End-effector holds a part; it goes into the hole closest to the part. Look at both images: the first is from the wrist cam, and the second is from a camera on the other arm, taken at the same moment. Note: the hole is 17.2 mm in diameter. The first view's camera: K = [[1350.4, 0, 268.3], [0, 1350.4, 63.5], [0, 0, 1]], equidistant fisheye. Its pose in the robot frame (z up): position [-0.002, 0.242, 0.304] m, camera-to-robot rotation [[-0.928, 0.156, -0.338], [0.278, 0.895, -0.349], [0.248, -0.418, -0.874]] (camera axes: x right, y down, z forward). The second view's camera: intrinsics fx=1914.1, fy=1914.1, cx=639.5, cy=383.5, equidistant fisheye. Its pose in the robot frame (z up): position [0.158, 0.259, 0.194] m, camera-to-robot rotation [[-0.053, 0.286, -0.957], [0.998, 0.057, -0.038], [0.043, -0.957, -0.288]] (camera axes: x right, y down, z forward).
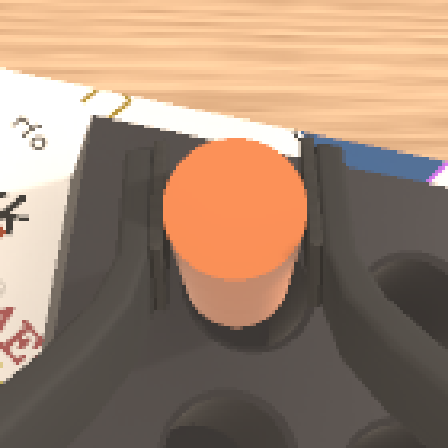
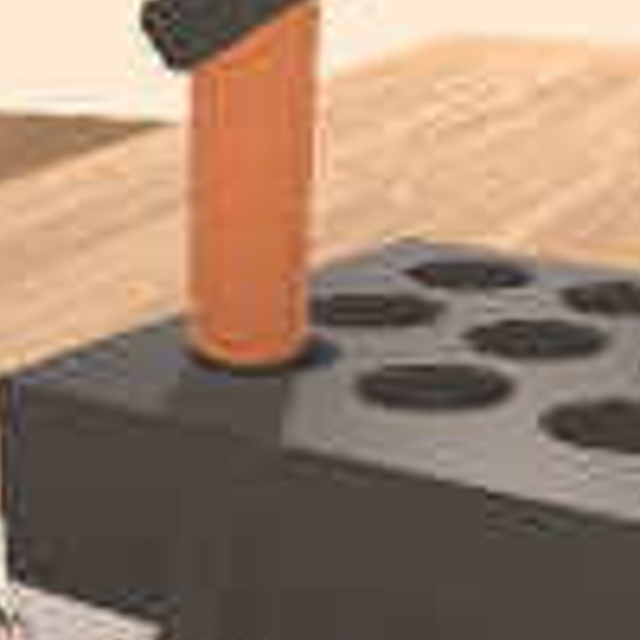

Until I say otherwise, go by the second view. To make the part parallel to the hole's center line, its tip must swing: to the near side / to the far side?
Near side
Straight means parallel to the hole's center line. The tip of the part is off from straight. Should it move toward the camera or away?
toward
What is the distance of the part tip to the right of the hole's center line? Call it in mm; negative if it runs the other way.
-2
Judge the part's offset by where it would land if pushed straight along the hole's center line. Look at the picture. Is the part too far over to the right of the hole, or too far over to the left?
left
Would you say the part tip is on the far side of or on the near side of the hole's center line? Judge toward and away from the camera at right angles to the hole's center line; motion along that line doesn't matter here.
Near side
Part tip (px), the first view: (236, 275)
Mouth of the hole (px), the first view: (249, 285)
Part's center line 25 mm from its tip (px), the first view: (236, 248)
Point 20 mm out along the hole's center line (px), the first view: (287, 242)
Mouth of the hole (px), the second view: (261, 353)
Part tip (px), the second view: (247, 332)
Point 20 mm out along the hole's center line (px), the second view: (260, 189)
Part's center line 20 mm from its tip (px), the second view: (250, 181)
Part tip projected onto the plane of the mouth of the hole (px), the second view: (248, 358)
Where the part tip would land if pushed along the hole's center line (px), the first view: (231, 282)
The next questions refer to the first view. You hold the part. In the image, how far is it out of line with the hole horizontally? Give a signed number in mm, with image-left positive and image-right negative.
+3 mm
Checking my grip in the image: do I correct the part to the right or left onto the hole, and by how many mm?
Right, 3 mm
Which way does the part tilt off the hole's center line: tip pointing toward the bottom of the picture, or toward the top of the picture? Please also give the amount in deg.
Up, 9°
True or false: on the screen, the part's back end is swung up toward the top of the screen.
False
